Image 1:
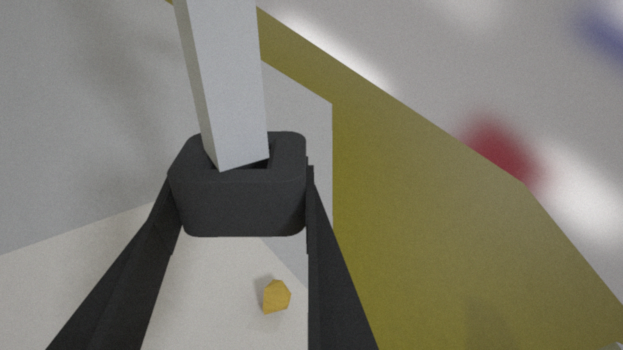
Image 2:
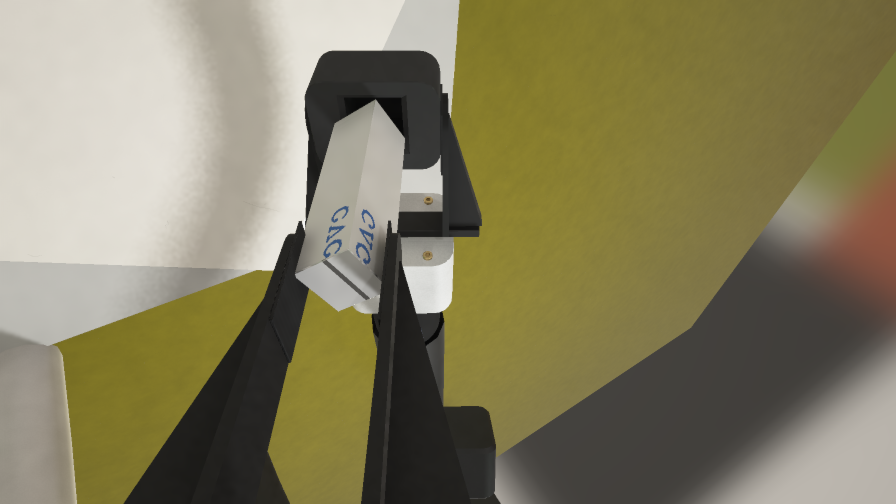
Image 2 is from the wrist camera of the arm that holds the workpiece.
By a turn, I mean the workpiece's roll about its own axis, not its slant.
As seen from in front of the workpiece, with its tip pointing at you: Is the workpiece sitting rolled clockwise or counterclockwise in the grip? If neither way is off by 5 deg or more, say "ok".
Clockwise
